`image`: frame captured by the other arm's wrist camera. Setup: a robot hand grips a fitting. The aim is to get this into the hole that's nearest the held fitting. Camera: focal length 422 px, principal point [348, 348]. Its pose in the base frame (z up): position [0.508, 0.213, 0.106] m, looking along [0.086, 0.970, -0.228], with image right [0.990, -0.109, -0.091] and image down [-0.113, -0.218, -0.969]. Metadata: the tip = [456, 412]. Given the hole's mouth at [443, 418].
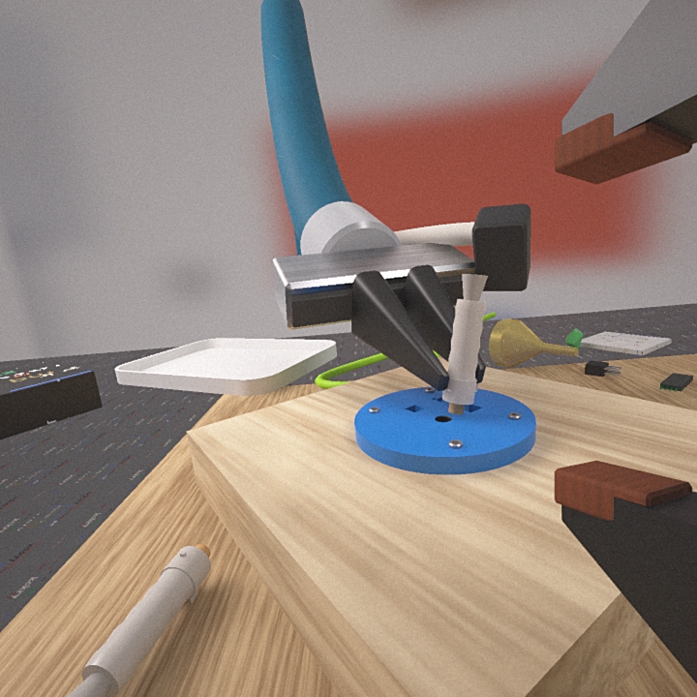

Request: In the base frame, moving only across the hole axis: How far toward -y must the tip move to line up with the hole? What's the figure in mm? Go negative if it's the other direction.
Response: 0.4
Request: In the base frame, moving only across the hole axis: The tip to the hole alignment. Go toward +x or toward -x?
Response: -x
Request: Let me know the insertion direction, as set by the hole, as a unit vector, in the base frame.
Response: [0.00, 0.00, -1.00]
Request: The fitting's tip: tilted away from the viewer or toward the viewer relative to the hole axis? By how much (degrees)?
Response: 6° toward
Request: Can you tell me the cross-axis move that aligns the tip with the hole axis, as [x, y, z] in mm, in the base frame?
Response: [-5.7, -0.4, 0.0]
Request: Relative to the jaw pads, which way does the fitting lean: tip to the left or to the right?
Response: Left
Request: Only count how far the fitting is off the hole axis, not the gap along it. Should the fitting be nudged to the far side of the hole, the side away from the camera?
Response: No
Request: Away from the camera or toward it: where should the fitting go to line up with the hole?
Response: Toward it
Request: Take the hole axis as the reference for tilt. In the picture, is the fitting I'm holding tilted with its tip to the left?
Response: Yes
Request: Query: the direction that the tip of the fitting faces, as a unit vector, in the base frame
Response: [-0.19, -0.05, -0.98]
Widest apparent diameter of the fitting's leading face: 15 px
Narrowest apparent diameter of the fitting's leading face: 4 px
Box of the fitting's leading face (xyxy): [448, 410, 463, 414]
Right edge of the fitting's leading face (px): [463, 413]
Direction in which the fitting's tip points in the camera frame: [-0.09, 0.98, 0.16]
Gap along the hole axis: 1.9 mm
